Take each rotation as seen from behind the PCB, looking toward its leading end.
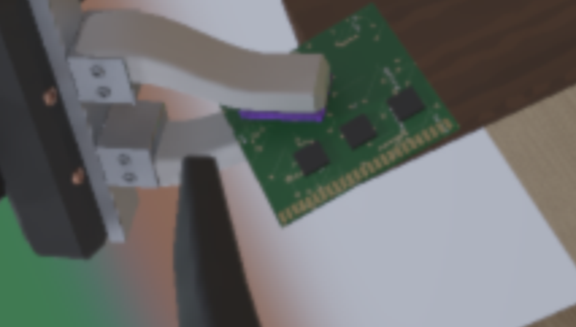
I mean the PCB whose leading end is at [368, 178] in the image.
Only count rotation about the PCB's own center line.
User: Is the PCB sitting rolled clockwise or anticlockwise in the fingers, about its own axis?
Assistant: Clockwise
